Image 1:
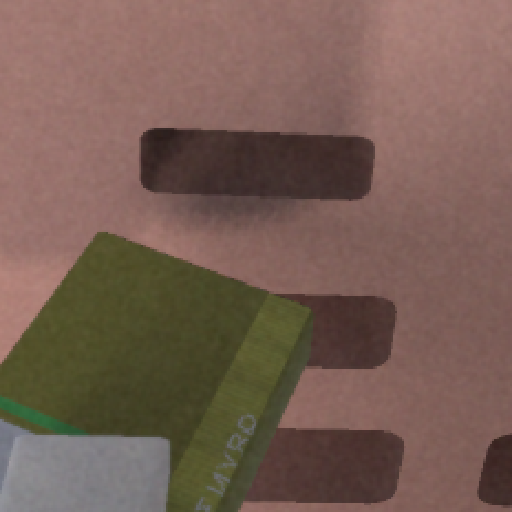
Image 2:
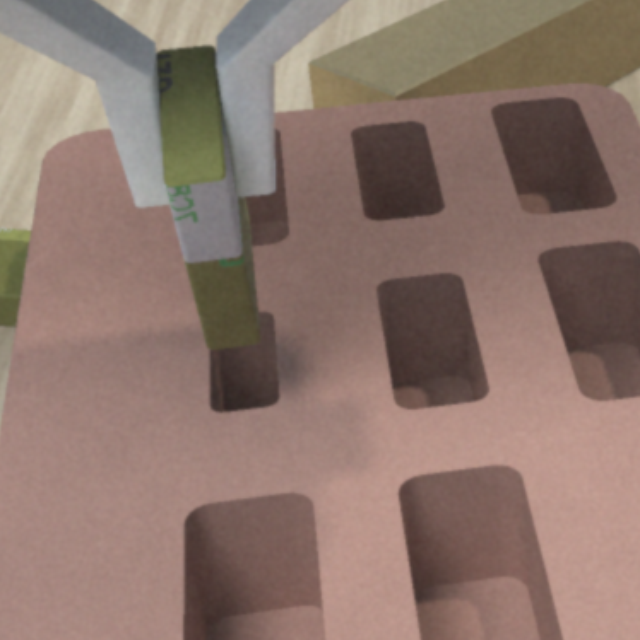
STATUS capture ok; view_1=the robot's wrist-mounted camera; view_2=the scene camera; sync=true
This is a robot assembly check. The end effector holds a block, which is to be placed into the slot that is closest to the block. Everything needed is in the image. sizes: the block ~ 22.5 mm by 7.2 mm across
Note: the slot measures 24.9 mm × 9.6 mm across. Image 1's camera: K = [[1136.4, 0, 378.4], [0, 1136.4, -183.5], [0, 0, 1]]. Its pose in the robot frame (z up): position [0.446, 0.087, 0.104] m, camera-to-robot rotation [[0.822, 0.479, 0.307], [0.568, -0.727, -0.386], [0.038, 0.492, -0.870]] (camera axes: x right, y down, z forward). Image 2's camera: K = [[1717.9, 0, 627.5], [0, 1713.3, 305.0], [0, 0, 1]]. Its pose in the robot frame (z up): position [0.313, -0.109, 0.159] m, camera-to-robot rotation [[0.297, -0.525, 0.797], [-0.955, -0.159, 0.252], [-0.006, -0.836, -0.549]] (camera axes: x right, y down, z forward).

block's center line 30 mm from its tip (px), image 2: (196, 139)
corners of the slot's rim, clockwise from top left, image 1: (139, 127), (377, 137), (369, 201), (140, 192)
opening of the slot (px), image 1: (257, 165)
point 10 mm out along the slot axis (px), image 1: (252, 241)
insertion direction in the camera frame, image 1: [-0.04, -0.49, 0.87]
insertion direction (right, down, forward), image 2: [0.01, 0.84, 0.55]
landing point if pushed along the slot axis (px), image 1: (218, 163)

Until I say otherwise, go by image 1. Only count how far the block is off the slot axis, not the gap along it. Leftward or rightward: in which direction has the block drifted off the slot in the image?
Leftward

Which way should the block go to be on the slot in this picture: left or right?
right
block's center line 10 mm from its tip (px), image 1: (151, 380)
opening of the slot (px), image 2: (243, 359)
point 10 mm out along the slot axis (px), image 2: (234, 302)
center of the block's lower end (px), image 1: (203, 291)
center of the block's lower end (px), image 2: (228, 282)
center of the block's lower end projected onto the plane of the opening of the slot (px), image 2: (243, 376)
